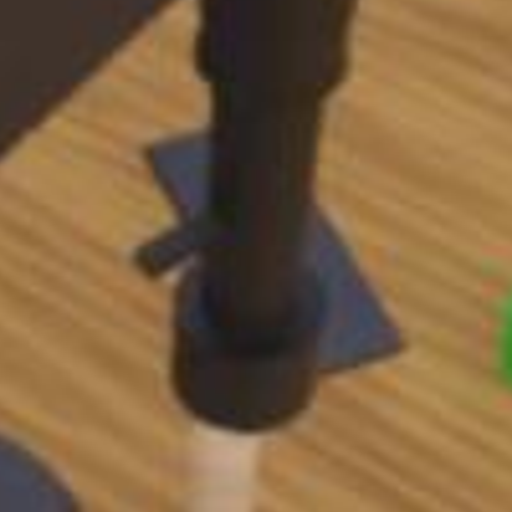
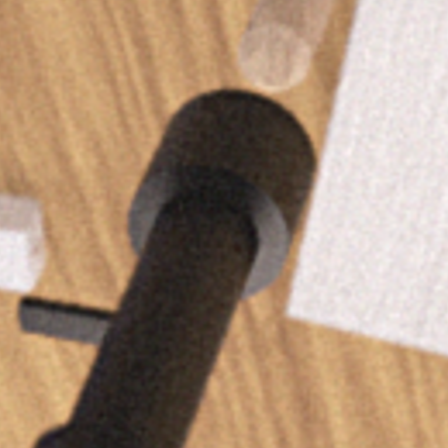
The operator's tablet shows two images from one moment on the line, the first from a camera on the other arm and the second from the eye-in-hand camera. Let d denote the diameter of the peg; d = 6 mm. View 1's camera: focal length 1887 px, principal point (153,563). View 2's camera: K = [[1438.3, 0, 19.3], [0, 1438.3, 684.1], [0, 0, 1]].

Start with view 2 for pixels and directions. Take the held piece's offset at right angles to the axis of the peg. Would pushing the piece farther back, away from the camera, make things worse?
Yes
